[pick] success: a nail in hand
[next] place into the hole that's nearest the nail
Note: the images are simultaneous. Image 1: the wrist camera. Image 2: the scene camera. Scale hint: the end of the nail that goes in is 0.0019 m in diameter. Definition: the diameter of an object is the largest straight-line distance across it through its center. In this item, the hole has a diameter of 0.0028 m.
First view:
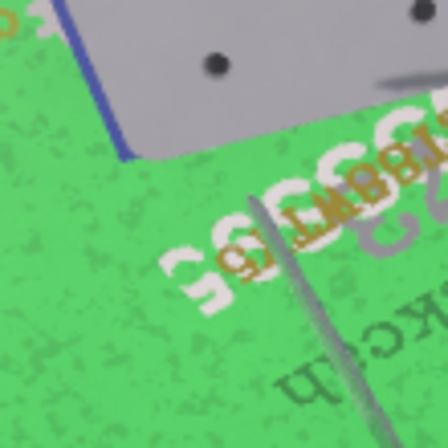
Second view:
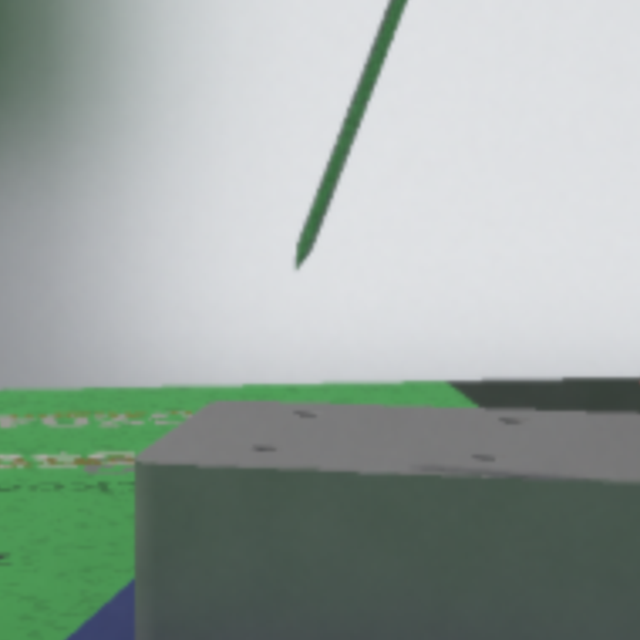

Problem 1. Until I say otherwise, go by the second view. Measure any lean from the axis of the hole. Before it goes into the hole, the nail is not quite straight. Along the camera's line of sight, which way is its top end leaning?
Toward the camera

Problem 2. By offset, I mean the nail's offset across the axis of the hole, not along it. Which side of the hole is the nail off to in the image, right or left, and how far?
Right, 2.8 mm

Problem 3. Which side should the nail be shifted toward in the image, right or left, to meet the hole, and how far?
Left, 2.8 mm

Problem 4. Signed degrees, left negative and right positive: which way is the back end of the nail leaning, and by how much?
+19°

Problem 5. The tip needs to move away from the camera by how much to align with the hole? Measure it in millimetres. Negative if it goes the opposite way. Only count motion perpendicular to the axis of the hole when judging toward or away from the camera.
6.6

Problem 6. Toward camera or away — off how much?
6.6 mm toward the camera.

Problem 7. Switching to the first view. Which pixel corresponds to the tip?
(248, 194)

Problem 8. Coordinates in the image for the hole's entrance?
(217, 66)

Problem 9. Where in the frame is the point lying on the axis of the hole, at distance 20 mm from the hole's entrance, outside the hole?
(192, 153)

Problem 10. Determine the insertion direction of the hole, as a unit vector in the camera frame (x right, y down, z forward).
[0.00, -0.46, 0.89]

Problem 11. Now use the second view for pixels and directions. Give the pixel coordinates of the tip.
(295, 271)

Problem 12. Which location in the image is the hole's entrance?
(267, 448)

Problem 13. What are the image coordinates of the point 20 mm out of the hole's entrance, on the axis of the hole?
(269, 269)

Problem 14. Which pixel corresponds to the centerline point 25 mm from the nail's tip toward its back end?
(379, 49)

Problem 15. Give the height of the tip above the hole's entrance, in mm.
20.6 mm

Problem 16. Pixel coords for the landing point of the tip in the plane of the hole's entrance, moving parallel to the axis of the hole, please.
(293, 459)

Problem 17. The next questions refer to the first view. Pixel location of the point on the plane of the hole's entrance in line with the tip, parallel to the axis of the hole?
(267, 101)
